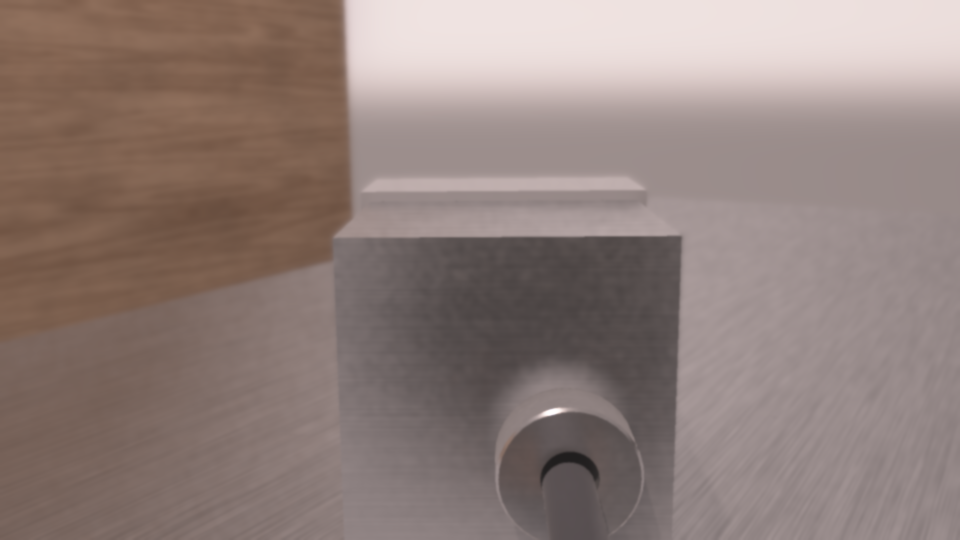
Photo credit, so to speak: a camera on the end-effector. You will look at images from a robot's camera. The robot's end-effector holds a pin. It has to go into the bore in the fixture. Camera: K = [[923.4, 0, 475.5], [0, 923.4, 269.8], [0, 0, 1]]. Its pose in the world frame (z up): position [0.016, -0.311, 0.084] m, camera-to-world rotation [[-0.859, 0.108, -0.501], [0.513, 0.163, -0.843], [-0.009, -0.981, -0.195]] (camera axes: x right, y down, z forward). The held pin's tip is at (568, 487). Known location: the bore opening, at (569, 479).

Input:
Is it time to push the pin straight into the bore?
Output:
Yes. It's lined up and straight, so guide it straight in.

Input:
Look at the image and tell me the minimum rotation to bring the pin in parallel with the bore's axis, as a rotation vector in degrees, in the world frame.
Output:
[0, 0, 0]

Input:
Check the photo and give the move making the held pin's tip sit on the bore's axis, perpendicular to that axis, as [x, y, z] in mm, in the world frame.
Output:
[-0.3, 0.2, 0.0]
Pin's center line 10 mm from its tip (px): (575, 521)
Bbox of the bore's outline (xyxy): [540, 451, 599, 507]
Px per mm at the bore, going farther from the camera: 6.6
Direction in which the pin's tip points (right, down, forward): [0.01, -0.20, 0.98]
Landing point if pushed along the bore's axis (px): (567, 479)
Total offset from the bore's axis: 0.4 mm
